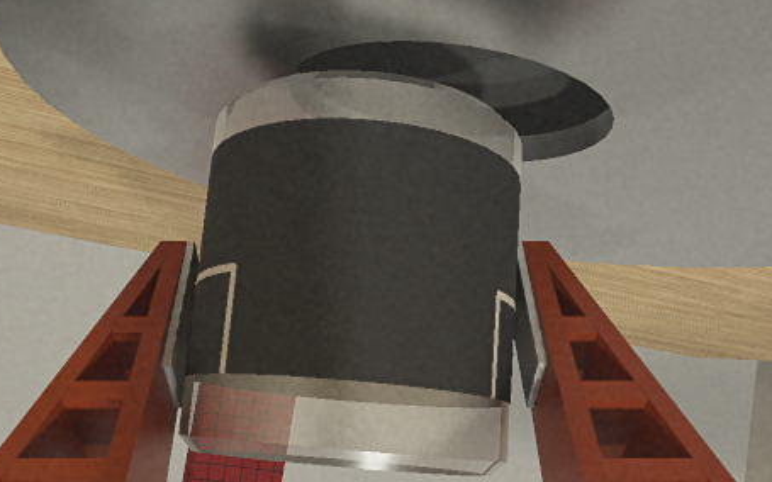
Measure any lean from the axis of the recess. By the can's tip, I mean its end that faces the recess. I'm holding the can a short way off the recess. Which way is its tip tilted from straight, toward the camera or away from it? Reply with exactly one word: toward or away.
away
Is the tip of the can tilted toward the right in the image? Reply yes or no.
no
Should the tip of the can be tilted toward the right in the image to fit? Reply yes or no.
yes
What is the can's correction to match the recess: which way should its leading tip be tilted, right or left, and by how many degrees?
Right, 4 degrees
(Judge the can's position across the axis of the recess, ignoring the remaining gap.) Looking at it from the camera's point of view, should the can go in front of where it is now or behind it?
front
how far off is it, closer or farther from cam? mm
farther, 3.5 mm
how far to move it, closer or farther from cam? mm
closer, 3.5 mm
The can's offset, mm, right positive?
-10.9 mm
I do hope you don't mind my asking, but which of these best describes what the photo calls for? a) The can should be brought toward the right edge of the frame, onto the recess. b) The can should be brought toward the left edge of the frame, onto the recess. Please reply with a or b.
a
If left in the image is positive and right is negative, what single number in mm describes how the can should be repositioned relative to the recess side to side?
-10.9 mm
